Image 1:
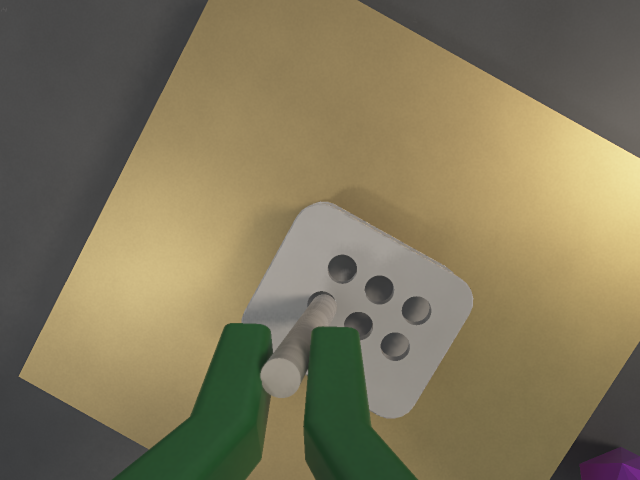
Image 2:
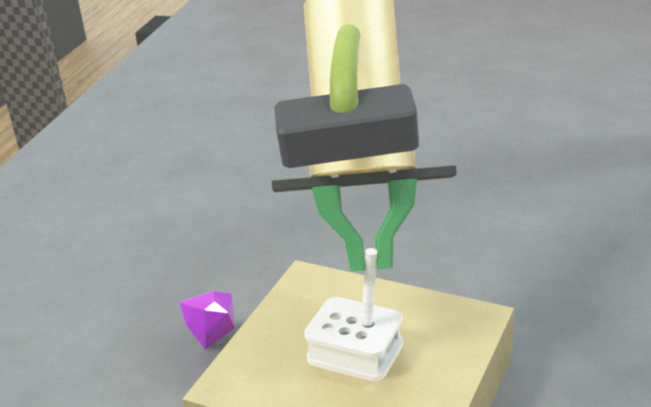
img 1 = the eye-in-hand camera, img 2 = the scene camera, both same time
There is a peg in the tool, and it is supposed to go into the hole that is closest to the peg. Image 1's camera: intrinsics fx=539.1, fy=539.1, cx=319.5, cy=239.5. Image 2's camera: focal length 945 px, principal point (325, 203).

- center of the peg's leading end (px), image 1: (324, 307)
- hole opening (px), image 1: (321, 305)
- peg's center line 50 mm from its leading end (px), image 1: (283, 373)
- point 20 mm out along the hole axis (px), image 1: (317, 324)
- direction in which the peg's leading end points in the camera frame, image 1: [0.15, -0.10, 0.98]
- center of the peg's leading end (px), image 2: (367, 321)
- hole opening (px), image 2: (368, 324)
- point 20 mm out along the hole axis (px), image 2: (367, 298)
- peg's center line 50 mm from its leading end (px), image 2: (371, 254)
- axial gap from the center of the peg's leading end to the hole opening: 1.9 mm
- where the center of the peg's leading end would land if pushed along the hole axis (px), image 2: (367, 324)
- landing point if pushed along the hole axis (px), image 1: (324, 305)
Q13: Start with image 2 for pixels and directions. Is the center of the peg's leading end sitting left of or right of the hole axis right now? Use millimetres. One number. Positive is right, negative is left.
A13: -0.7
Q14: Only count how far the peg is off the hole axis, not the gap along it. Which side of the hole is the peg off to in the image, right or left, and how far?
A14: Left, 0.7 mm
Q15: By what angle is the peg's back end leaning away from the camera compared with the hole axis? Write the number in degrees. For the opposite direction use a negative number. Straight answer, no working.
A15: +1
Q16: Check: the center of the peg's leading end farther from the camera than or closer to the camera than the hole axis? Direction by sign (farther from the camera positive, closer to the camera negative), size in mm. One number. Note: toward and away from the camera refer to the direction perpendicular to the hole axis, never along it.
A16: 0.0
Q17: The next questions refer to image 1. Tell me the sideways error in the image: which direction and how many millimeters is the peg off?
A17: Right, 0.7 mm
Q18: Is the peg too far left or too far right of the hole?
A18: right
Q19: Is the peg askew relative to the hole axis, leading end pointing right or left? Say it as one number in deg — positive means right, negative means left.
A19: +5
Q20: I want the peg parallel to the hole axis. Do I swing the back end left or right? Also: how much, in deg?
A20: right, 5°
